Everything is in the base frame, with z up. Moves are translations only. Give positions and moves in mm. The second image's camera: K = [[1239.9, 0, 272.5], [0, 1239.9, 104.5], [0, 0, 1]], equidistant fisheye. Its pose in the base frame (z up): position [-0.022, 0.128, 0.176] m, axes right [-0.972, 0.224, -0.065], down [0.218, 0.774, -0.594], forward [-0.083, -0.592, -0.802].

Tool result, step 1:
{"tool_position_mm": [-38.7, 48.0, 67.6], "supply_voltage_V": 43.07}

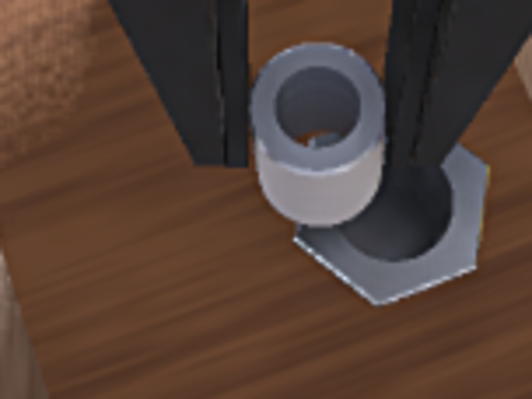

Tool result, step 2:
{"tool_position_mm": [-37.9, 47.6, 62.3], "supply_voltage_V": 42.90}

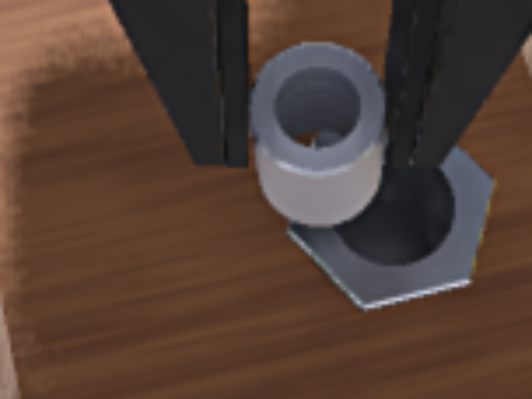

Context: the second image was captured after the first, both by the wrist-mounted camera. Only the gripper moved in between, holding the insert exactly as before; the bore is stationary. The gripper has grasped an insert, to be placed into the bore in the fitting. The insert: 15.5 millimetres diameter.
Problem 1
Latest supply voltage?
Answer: 42.90 V
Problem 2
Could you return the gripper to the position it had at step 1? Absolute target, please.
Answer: [-38.7, 48.0, 67.6]
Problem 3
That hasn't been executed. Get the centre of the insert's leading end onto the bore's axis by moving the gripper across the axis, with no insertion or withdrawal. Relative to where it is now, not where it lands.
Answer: [-8.4, 5.6, -1.6]
